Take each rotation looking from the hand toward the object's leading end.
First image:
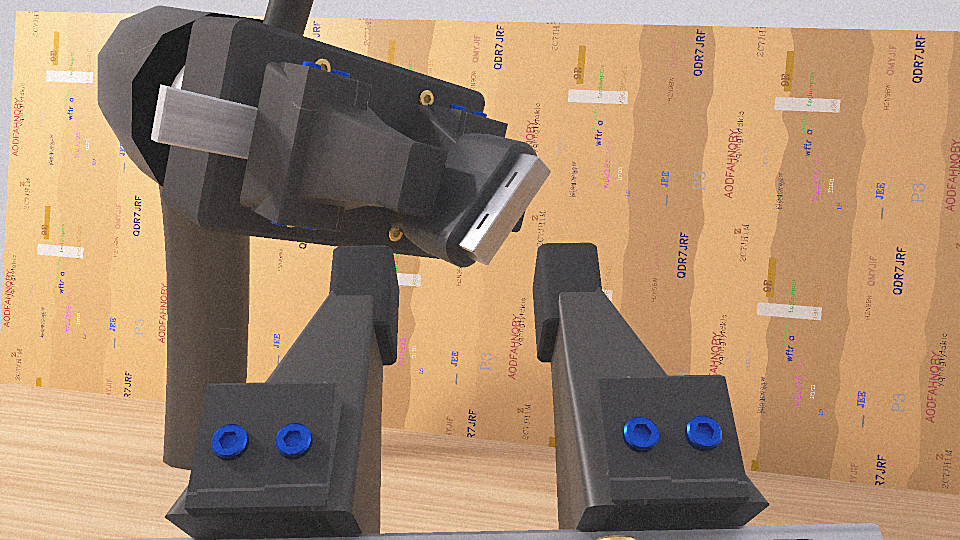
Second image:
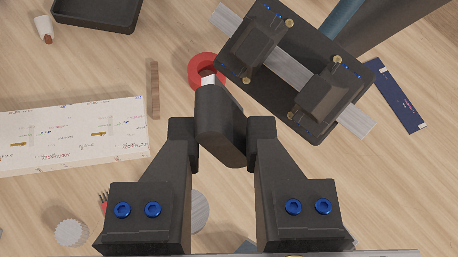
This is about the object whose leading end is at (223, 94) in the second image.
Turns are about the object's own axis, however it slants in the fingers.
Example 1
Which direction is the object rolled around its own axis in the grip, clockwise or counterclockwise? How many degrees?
Counterclockwise, 27 degrees
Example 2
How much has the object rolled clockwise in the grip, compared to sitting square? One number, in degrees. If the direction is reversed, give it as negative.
-27
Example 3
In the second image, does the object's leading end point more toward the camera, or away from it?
Away
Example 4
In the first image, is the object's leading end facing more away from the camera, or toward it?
Toward
